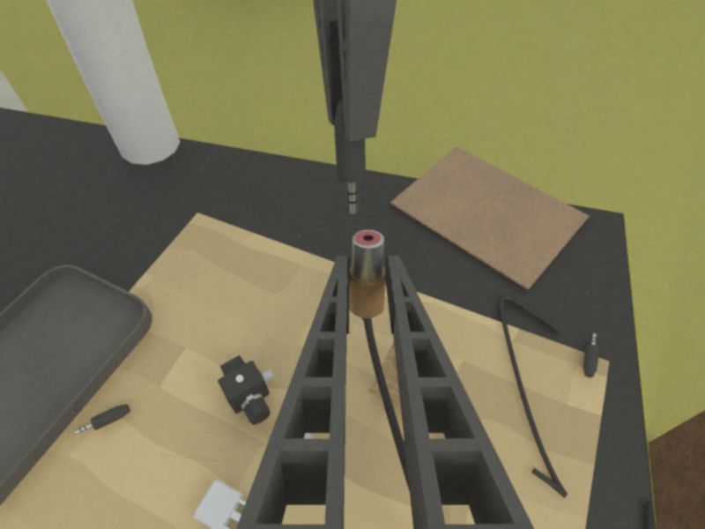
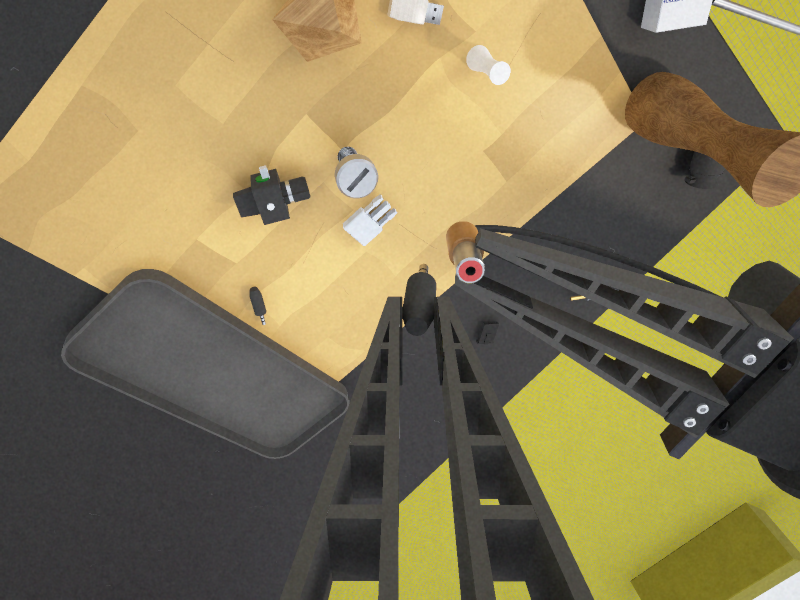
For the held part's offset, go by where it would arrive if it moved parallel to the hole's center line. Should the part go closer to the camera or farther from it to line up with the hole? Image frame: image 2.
Farther
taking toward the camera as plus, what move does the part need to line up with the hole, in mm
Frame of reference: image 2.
-4.9 mm
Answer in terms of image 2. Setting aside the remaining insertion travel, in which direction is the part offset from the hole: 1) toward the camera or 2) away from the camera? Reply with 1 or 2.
1
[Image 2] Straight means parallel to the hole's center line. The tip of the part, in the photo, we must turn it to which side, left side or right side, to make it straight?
left
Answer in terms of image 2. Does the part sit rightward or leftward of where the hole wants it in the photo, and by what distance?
Leftward, 16.9 mm
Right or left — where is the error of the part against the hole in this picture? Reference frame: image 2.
Left
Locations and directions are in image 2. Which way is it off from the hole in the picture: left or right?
Left
